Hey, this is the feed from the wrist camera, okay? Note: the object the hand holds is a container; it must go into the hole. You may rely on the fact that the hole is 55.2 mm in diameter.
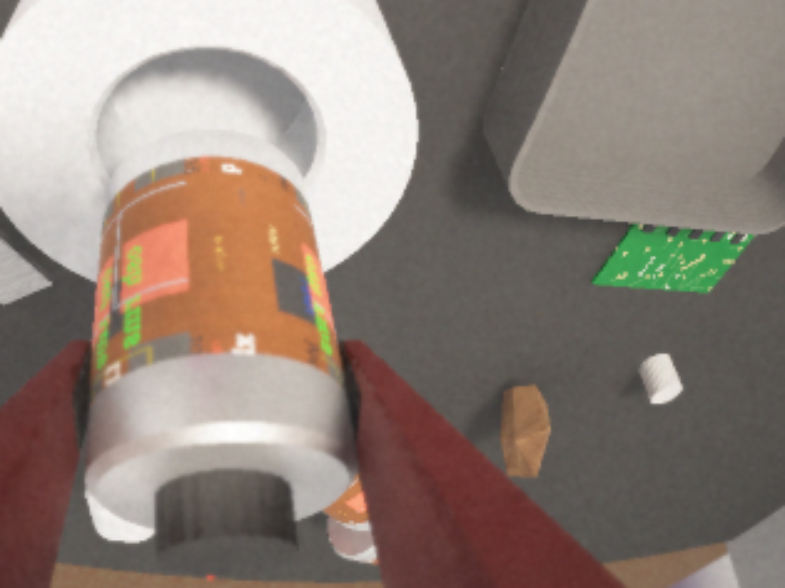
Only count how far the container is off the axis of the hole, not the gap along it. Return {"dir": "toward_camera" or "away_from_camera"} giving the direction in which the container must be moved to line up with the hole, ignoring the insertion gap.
{"dir": "toward_camera"}
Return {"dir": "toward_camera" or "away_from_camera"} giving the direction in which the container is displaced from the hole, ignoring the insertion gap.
{"dir": "away_from_camera"}
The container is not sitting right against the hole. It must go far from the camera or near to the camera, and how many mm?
Near to the camera, by 9 mm.
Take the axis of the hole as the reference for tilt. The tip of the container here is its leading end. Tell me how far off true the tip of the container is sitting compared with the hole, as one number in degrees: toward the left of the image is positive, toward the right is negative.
3°
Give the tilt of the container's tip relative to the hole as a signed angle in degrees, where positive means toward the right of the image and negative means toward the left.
-3°
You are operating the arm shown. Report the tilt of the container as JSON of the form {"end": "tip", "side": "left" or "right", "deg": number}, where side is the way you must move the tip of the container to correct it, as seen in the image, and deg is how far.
{"end": "tip", "side": "right", "deg": 3}
